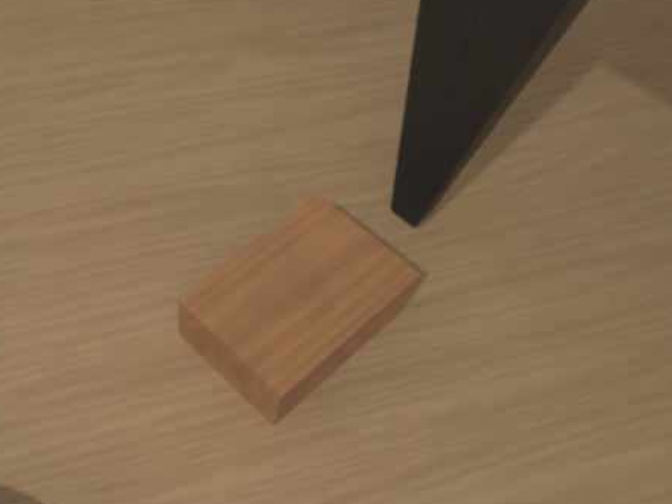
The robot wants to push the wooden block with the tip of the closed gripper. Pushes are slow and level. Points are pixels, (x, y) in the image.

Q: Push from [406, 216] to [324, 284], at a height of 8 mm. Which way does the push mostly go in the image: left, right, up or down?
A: left

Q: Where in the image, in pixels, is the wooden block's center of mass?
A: [295, 305]

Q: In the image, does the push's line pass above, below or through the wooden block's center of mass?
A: Through it

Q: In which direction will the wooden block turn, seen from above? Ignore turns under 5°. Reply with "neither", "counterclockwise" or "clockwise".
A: neither
